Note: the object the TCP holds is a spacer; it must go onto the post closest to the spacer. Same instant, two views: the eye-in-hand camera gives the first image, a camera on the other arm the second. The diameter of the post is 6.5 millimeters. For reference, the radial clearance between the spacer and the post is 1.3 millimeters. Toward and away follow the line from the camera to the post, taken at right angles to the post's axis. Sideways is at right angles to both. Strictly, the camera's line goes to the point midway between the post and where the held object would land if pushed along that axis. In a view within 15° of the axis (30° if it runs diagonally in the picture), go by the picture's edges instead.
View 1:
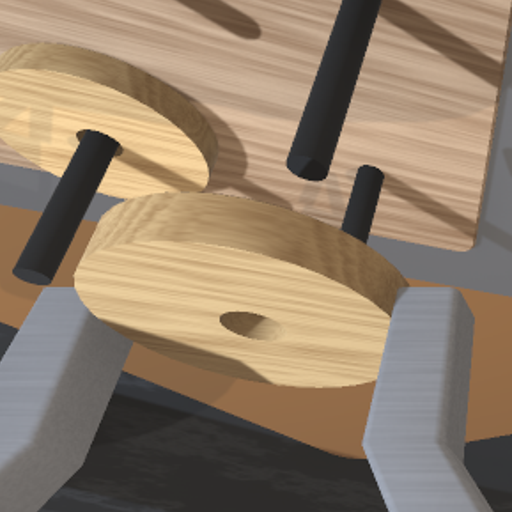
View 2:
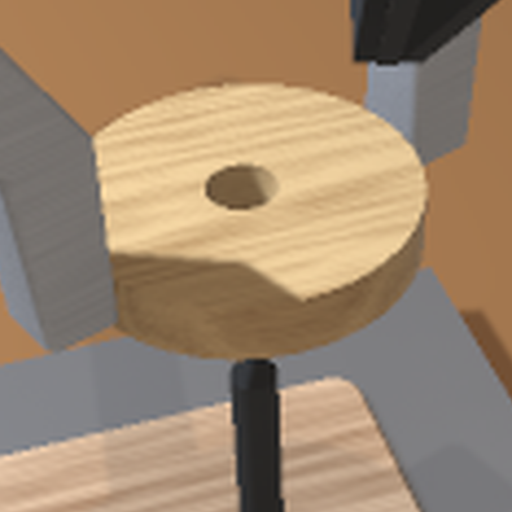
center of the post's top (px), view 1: (306, 168)
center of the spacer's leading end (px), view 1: (268, 281)
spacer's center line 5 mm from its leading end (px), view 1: (259, 308)
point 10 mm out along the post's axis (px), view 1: (291, 215)
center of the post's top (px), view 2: (253, 373)
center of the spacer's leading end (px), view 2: (245, 240)
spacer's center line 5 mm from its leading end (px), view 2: (243, 207)
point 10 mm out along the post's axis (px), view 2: (250, 317)
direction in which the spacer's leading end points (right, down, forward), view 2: [0.05, 0.73, 0.68]
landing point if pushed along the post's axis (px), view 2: (252, 373)
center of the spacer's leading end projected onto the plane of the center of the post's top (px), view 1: (305, 168)
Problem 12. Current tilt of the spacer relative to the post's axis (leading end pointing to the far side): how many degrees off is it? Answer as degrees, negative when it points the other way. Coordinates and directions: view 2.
0
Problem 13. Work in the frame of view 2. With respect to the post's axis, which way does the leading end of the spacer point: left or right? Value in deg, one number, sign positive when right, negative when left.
0
